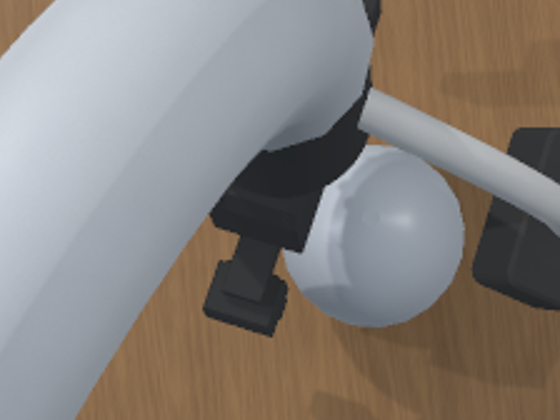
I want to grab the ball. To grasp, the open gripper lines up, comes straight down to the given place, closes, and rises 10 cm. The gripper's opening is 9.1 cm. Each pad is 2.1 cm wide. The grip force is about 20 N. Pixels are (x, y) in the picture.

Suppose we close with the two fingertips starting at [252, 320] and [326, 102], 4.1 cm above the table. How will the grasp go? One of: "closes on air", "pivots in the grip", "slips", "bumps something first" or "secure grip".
slips
